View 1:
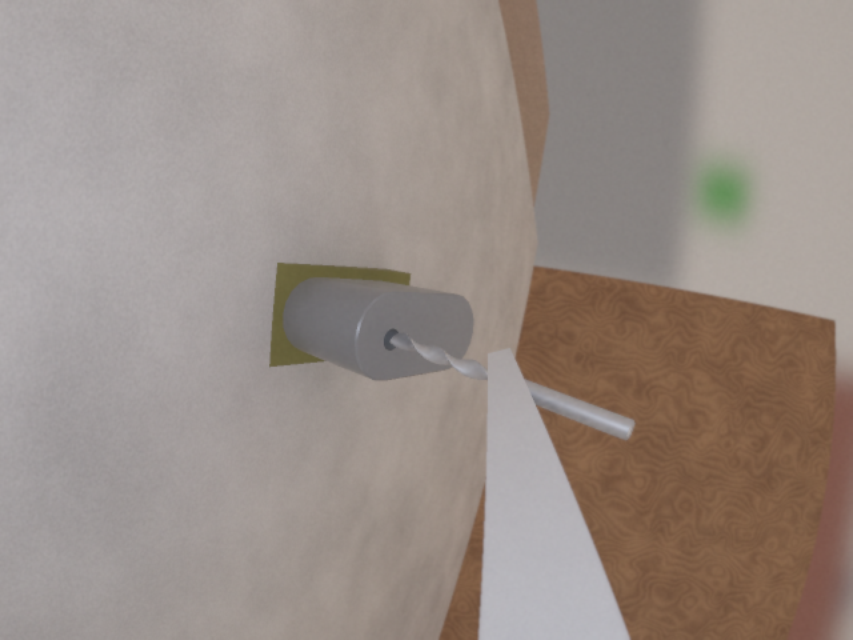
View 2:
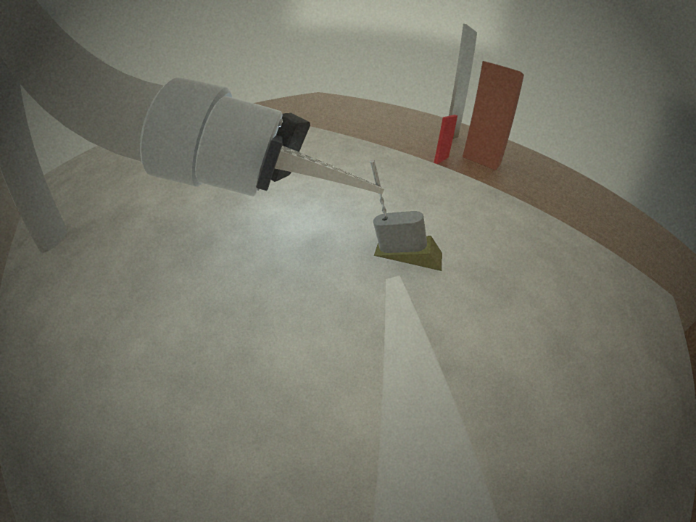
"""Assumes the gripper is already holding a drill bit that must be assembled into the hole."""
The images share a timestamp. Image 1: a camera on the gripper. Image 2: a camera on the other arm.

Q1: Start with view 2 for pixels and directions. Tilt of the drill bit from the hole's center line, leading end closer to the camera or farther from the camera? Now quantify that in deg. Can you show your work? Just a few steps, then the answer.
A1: If it were straight, the drill bit would be seen about 61° from end-on
It's seen about 55° from end-on
Its tail end leans 61 - 55 = 6° closer to the camera, so its leading end points farther from the camera
Answer: farther, 6°

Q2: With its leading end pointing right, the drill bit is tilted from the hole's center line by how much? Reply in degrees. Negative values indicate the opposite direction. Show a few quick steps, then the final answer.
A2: Leading end at (385, 218)
50 mm back along its center line: (372, 163)
If it were straight, that would be at (372, 161)
The difference has a component of 0.1 px right
At about 1.37 px/mm, that's 0.1 / 1.37 = 0.1 mm
Its tail end leans asin(0.1 / 50) = 0° that way
Answer: 0

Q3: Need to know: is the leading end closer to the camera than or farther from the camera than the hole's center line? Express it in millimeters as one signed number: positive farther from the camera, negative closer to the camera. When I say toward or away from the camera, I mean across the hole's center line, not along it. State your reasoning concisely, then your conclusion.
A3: View 2: leading end at (385, 218), hole at (384, 219)
View 1: leading end at (395, 338), hole at (391, 339)
Let g be the gap along the axis, d the offset away from view 2's camera, and s the offset to the right in view 2
s ≈ 1.0 mm
In view 2 it looks 0.3 mm out along the axis: 0.87 g + 0.49 d = 0.3
In view 1 it looks -0.6 mm across the axis (down is positive): -0.87 d - 0.5 s = -0.6
Solving: g = 0.3 mm, d = 0.1 mm
Answer: 0.1

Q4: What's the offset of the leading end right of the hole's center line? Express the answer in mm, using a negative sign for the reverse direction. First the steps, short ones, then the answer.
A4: Leading end at (385, 218), hole at (384, 219)
Gap along the axis ≈ 0.2 mm
Pushed straight in, it lands at (385, 218)
Its miss has a component of 1.2 px right
Scale that way ≈ 1.22 px/mm
Offset = 1.2 / 1.22 = 1.0 mm
Answer: 1.0

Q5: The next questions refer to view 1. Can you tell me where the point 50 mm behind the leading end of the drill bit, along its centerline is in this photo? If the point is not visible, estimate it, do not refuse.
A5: (618, 426)

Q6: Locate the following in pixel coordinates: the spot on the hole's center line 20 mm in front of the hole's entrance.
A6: (467, 361)

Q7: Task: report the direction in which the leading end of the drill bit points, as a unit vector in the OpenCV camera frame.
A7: [-0.76, -0.27, 0.59]

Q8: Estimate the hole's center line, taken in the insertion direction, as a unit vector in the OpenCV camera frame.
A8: [-0.76, -0.18, 0.62]

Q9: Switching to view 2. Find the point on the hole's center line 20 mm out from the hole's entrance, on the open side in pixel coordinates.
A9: (379, 197)

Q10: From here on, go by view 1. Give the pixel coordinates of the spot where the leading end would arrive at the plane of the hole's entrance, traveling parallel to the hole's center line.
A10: (394, 337)
